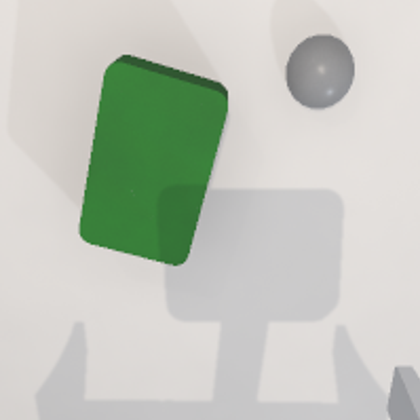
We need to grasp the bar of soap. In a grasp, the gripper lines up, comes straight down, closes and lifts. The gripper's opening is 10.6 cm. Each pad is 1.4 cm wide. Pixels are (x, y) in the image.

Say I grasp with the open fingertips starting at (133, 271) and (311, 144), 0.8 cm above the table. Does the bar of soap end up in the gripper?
No.
